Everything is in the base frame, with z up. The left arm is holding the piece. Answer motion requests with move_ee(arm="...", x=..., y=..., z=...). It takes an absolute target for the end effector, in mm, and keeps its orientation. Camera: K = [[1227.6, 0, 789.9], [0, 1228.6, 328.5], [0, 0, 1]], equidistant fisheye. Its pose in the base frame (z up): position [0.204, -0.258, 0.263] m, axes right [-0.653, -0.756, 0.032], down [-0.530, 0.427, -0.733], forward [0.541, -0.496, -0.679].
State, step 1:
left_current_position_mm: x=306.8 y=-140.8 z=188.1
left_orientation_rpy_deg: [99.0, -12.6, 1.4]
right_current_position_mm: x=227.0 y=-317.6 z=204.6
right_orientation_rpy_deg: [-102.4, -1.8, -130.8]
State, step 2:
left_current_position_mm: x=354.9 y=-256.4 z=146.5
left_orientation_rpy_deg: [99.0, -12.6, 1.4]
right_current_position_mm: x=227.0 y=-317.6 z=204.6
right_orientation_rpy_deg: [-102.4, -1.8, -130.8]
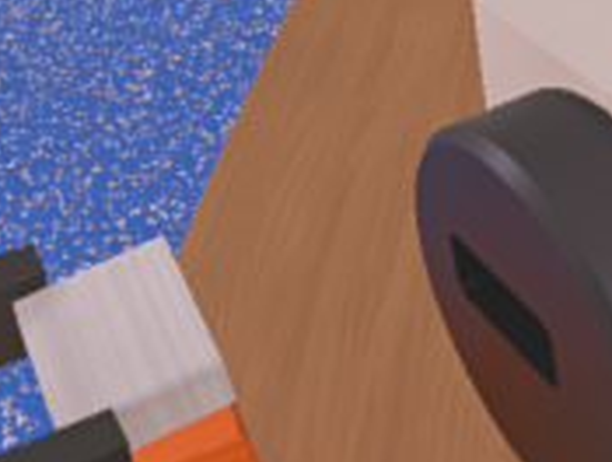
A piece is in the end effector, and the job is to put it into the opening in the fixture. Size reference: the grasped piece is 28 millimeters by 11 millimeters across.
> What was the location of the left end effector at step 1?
x=306.8 y=-140.8 z=188.1
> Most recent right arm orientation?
[-102.4, -1.8, -130.8]
